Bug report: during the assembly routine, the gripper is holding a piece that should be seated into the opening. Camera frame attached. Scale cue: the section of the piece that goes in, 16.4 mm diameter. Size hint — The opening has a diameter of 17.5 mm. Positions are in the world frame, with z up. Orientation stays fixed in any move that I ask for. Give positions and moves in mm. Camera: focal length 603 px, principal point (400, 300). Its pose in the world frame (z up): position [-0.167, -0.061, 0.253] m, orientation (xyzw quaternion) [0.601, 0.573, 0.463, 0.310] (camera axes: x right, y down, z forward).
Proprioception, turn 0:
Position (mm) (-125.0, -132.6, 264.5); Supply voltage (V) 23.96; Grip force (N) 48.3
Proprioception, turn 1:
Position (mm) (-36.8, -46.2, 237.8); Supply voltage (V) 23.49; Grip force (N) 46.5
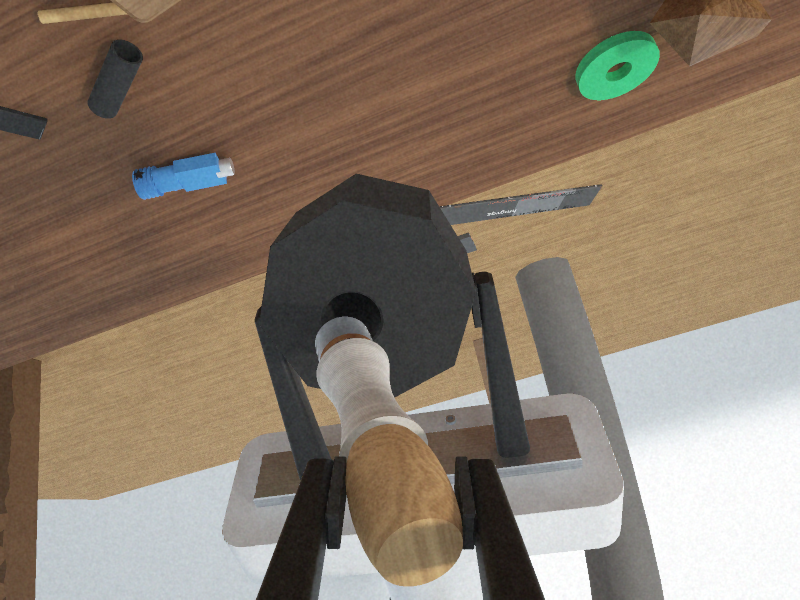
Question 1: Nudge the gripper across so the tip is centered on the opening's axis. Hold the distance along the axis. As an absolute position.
(-39.6, -43.6, 235.9)

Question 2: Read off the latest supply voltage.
23.49 V

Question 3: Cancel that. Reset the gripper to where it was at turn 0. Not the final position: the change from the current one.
(-88.2, -86.4, 26.7)
